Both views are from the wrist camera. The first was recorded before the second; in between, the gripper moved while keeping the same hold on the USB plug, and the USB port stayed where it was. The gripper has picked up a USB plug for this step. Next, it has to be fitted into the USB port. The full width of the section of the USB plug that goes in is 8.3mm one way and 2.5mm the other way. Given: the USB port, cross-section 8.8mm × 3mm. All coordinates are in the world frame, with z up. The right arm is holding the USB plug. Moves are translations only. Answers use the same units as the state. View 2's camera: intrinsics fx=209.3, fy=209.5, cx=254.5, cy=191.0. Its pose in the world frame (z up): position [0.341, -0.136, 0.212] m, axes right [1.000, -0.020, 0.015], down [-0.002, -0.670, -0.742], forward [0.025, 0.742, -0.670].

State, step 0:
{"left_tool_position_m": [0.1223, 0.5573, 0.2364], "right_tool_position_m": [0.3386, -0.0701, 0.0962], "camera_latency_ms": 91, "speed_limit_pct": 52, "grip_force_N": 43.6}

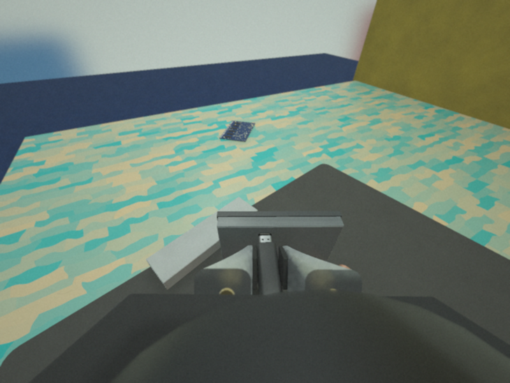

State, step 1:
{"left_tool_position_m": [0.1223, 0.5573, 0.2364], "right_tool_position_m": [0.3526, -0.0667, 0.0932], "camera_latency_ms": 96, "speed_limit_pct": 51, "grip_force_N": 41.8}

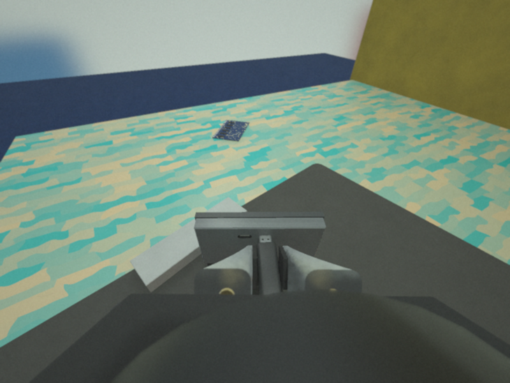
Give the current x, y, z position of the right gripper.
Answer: [0.3526, -0.0667, 0.0932]
